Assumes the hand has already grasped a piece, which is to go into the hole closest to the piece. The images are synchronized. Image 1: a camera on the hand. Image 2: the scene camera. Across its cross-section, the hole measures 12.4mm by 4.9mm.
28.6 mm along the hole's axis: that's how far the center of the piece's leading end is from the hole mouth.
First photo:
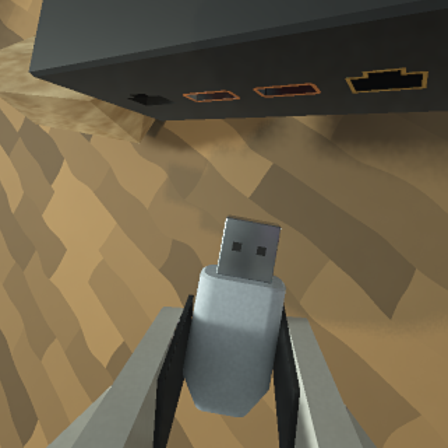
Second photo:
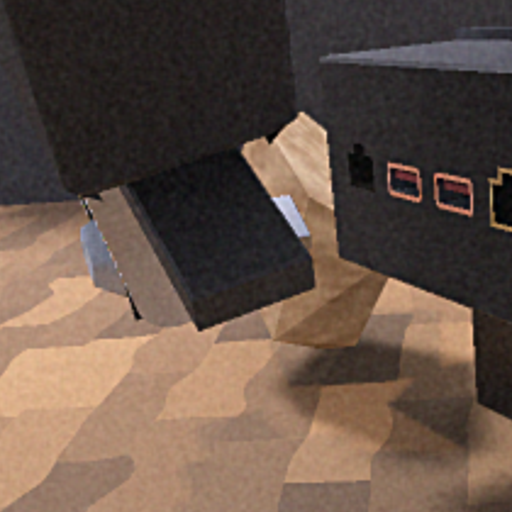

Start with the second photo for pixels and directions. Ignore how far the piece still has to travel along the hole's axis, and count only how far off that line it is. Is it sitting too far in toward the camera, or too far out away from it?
Too far out away from it
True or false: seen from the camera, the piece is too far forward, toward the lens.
False
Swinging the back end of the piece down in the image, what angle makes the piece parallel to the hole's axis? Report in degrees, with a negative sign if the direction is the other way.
1
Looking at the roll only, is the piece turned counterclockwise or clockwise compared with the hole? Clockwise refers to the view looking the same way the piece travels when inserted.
Clockwise
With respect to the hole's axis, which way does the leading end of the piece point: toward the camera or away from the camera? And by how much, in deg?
Toward, 6°
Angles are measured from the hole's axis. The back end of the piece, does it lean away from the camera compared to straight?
Yes
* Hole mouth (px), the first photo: (286, 90)
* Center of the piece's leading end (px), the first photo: (253, 220)
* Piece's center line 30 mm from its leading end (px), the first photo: (228, 361)
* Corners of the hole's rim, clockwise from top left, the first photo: (256, 89), (310, 84), (317, 92), (265, 96)
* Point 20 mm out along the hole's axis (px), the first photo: (279, 182)
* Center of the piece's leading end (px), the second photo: (300, 224)
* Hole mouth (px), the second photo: (453, 193)
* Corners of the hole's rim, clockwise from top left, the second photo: (436, 176), (469, 184), (471, 211), (438, 202)
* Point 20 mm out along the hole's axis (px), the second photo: (356, 210)
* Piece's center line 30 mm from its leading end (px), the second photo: (135, 250)
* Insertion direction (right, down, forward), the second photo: [0.89, -0.24, 0.39]
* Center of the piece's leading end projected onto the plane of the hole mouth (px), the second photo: (438, 200)
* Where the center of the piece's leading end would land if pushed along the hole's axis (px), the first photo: (264, 95)
